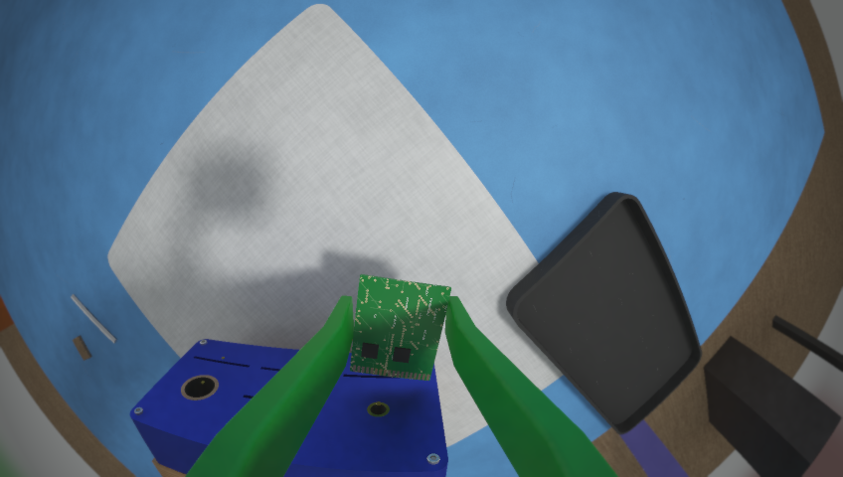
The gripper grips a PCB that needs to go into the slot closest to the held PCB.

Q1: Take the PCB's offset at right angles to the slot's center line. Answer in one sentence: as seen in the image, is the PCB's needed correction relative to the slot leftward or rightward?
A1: Its needed correction is leftward.
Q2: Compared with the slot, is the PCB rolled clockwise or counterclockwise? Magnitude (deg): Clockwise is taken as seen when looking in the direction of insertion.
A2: 1° counterclockwise
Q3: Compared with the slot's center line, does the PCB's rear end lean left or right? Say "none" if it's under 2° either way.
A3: Right
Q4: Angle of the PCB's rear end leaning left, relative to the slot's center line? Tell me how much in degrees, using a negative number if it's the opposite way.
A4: -9
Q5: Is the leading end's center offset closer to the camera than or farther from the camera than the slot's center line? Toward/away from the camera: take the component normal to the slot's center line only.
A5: Closer
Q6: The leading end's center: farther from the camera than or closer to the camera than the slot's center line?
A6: Closer
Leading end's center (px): (389, 375)
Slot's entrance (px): (381, 376)
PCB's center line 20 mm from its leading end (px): (396, 340)
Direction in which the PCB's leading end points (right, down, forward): [-0.16, 0.96, 0.22]
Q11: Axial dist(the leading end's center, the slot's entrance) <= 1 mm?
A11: No
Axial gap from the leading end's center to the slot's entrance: 0.6 cm
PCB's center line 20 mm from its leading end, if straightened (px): (389, 340)
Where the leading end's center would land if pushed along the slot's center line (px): (390, 385)
